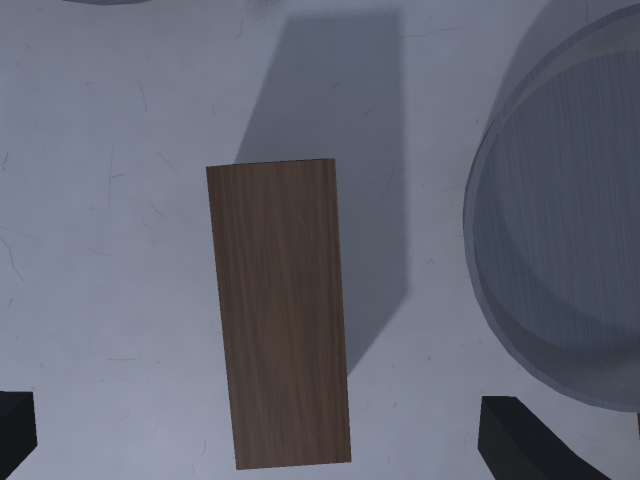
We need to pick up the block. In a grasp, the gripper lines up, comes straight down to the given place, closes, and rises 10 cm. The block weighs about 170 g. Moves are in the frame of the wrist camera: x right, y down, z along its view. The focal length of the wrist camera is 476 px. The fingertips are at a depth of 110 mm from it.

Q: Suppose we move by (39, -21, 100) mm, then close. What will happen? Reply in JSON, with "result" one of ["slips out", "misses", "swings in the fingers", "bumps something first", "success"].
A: {"result": "bumps something first"}

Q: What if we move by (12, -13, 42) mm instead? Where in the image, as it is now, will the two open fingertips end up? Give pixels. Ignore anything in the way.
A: (154, 326) and (473, 330)

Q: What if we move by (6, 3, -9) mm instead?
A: (38, 449) and (521, 452)
